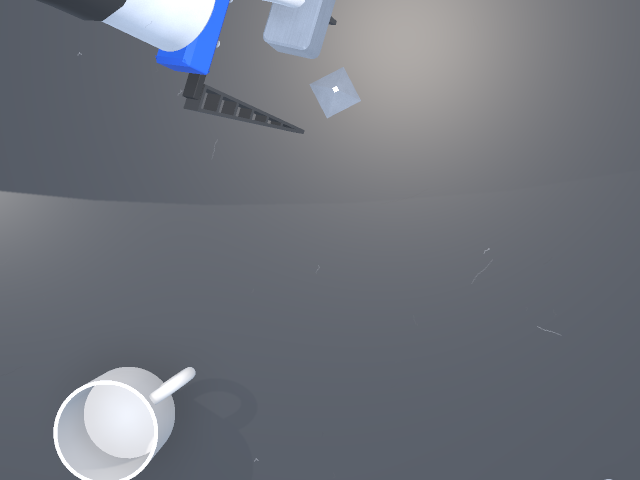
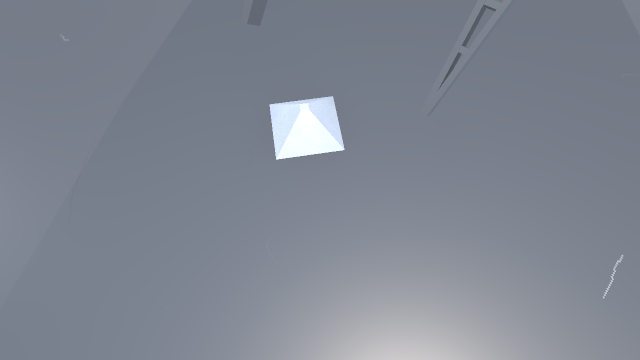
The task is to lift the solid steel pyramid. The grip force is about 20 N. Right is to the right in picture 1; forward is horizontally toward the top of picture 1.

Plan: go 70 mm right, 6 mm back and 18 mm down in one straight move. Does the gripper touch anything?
No
